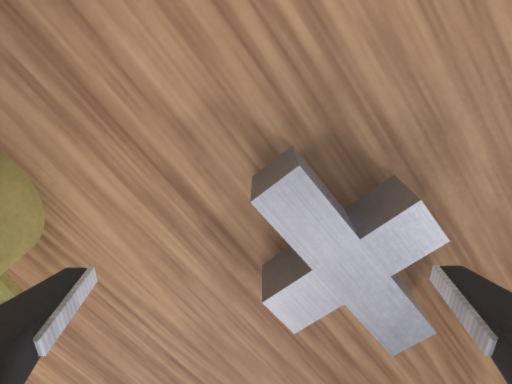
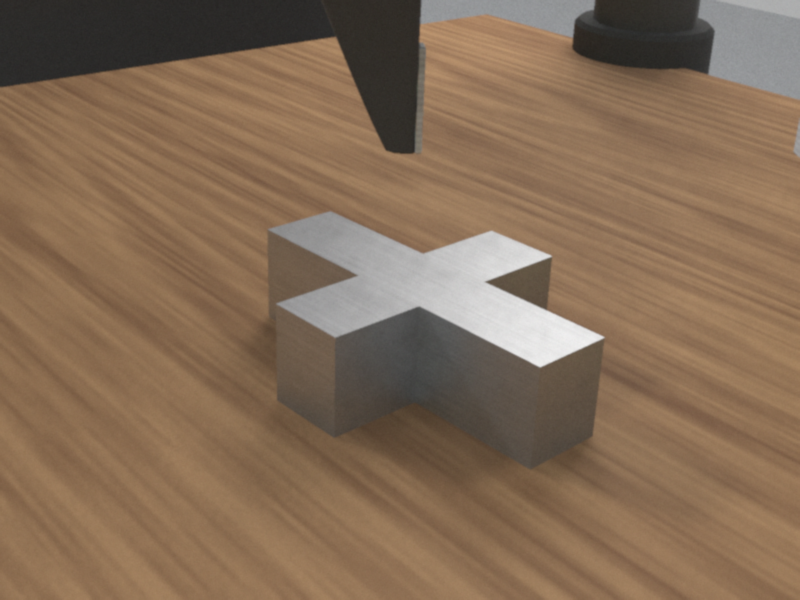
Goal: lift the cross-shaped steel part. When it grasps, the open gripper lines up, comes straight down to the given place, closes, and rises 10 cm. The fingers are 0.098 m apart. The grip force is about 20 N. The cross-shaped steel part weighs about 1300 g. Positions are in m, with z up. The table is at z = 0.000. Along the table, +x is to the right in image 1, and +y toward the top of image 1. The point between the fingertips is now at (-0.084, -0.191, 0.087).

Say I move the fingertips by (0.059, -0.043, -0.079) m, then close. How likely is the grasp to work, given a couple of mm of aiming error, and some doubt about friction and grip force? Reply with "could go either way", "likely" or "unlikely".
likely

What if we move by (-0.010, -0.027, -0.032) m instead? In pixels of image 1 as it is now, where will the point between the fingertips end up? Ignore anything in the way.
(237, 279)

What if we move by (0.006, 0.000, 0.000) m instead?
(281, 272)

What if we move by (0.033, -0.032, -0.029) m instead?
(341, 294)

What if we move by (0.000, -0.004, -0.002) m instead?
(262, 278)

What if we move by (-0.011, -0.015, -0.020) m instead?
(232, 273)

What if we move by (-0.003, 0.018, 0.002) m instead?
(251, 222)
